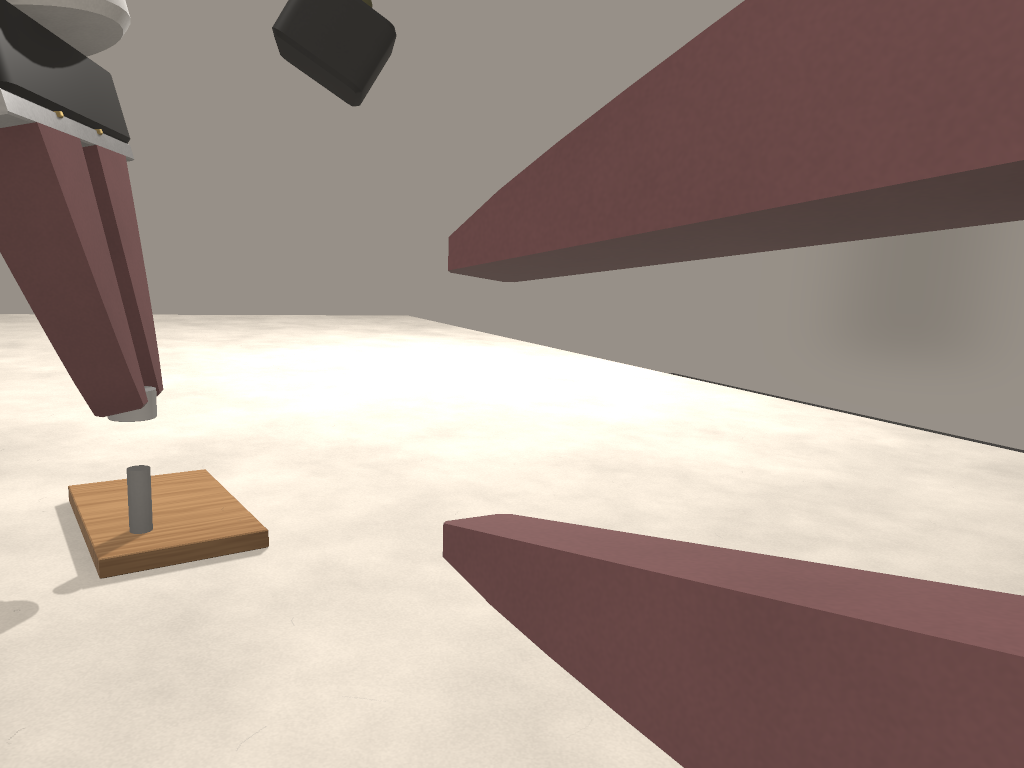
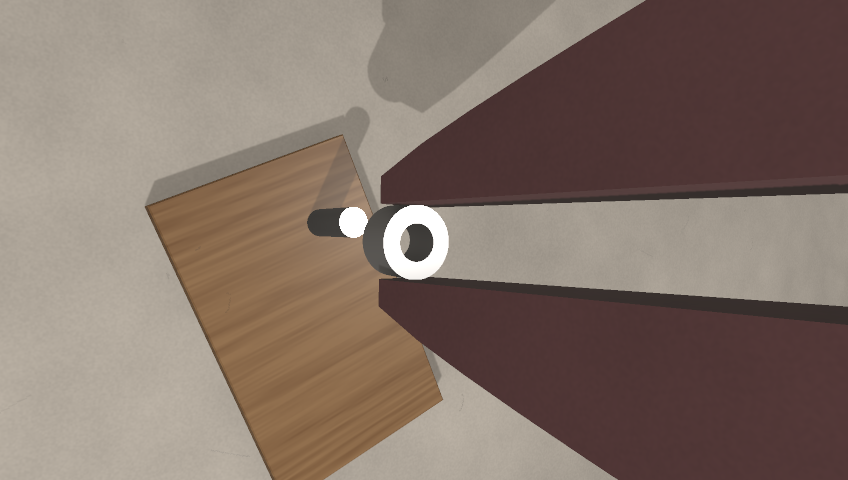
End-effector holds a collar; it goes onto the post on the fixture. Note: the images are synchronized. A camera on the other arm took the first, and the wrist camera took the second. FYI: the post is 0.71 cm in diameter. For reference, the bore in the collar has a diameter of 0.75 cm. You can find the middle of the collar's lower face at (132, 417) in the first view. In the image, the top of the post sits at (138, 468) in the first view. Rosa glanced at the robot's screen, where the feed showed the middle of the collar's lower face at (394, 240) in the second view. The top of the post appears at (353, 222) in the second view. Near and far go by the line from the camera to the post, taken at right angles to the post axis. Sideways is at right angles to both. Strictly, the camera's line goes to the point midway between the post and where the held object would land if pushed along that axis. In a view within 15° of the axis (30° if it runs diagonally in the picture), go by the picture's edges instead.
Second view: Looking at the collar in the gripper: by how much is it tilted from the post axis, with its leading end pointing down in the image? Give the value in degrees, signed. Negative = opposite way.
-1.3
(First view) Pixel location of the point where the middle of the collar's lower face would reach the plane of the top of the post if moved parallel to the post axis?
(134, 464)
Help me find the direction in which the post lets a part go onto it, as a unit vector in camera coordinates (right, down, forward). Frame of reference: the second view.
[-0.51, -0.02, 0.86]
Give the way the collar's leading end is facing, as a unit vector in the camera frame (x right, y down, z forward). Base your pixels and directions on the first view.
[-0.04, 0.99, 0.16]
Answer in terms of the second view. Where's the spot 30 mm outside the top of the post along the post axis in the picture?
(418, 221)
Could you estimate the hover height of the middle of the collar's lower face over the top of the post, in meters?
0.016
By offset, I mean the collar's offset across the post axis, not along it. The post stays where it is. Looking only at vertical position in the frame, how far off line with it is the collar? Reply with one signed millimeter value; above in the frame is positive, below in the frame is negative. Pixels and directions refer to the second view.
-4 mm
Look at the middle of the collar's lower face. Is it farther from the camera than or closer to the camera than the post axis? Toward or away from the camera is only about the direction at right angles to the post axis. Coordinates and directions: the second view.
farther
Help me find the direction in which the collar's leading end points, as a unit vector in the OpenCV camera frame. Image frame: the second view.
[-0.51, -0.04, 0.86]
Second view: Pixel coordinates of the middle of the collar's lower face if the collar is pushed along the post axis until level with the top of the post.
(361, 239)
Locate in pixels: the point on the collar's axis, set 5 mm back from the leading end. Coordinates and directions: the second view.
(405, 241)
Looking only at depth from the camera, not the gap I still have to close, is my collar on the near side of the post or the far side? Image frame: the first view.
It's on the far side.
